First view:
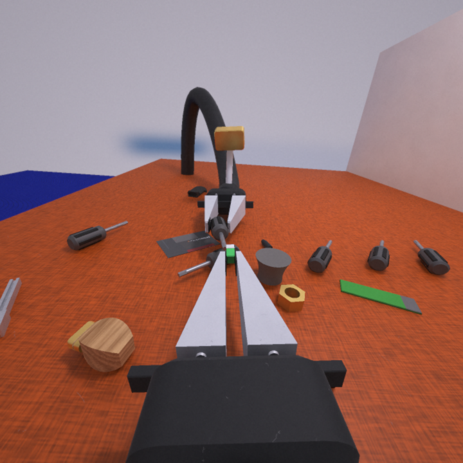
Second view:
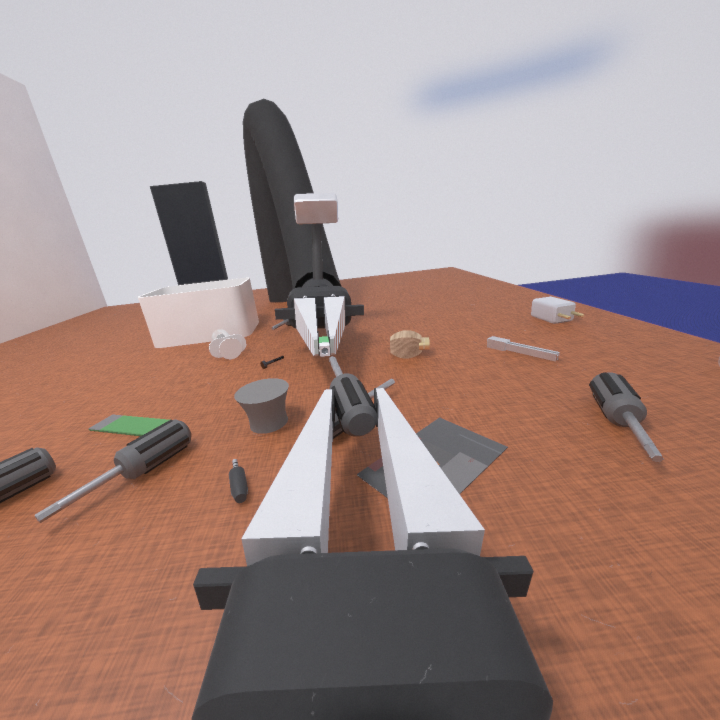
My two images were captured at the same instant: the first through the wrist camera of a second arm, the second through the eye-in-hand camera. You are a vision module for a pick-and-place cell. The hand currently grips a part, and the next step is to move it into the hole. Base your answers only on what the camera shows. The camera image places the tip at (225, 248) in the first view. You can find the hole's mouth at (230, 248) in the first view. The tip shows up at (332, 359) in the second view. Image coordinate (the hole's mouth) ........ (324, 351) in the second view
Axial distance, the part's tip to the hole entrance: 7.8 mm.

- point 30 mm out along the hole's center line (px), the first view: (229, 236)
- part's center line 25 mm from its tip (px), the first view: (222, 239)
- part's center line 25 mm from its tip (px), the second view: (338, 372)
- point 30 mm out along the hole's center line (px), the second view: (326, 365)
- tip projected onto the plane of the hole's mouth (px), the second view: (331, 355)
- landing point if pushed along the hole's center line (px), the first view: (225, 252)

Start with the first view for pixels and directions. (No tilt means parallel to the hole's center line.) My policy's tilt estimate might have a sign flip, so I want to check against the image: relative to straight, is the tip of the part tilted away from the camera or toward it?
The tip is tilted toward the camera.

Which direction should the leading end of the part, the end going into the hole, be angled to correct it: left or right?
left

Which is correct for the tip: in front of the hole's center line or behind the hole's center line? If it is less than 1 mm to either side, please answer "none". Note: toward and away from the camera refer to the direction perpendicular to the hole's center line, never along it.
behind

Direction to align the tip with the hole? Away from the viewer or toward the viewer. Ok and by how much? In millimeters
toward, 4.3 mm

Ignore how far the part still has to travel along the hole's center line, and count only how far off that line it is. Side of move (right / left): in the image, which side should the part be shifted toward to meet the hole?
Right

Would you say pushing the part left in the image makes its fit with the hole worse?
Yes

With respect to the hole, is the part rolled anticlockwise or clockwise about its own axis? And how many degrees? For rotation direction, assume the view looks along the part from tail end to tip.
Hard to tell from this view: somewhere between 11° clockwise and 27° anticlockwise. I'd look again from closer, or from another side.
